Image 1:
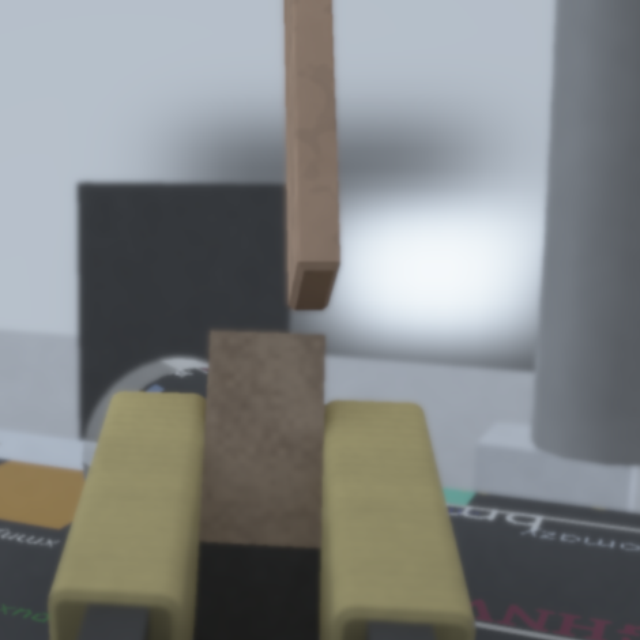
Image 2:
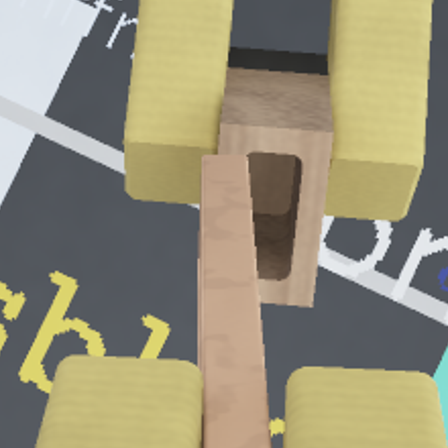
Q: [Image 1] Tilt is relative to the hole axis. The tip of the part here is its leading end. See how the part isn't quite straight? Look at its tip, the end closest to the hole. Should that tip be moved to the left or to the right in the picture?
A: Left
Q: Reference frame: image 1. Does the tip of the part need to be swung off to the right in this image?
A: No.
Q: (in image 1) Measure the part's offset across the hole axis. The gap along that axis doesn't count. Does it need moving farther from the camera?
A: Yes.
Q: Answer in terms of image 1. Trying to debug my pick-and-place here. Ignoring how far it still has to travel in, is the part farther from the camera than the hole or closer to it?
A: Closer
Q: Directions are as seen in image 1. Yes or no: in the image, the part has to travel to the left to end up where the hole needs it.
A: Yes
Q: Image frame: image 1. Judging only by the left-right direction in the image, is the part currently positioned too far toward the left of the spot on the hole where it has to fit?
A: No
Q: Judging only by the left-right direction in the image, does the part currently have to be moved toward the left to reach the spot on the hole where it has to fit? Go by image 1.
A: Yes
